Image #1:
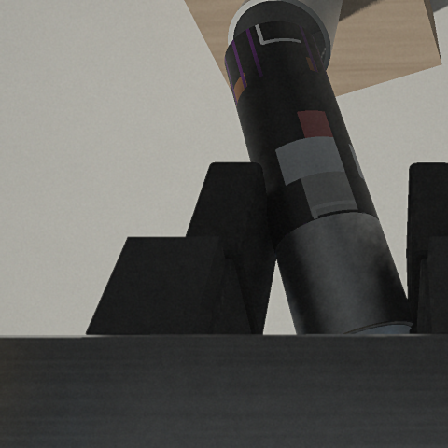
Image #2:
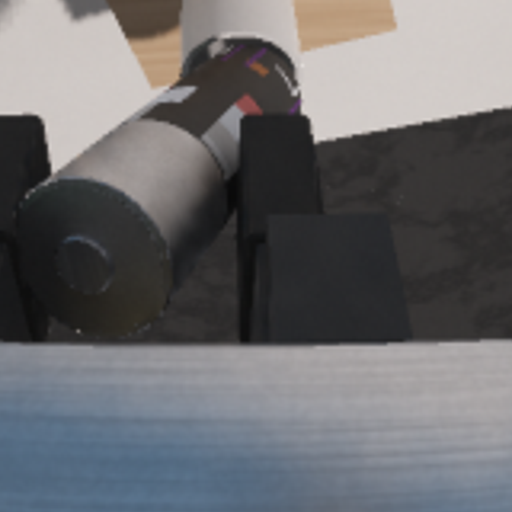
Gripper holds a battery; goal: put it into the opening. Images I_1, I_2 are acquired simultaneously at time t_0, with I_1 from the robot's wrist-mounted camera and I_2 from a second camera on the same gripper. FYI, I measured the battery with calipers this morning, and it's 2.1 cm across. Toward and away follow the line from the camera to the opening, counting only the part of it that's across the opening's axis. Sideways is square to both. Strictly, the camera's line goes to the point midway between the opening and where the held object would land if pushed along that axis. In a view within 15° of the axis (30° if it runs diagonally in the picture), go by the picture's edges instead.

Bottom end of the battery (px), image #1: [271, 55]
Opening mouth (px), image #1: [279, 47]
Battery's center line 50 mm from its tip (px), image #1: [331, 248]
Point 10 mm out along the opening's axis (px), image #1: [272, 63]
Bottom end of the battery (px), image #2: [248, 98]
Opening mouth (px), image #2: [241, 78]
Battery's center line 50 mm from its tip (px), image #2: [150, 197]
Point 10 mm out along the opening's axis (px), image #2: [243, 115]
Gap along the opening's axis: 6 mm
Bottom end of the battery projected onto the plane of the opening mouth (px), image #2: [246, 78]
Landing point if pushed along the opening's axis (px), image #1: [275, 46]

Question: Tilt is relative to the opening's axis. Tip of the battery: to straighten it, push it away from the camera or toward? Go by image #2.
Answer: Toward

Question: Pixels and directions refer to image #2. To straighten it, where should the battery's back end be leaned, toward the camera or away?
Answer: It should be leaned away from the camera.

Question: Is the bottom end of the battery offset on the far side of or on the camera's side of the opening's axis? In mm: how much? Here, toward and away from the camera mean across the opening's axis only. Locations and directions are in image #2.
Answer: 0 mm

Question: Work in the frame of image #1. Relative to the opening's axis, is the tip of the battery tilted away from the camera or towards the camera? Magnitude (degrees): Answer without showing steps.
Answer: Towards, 16°
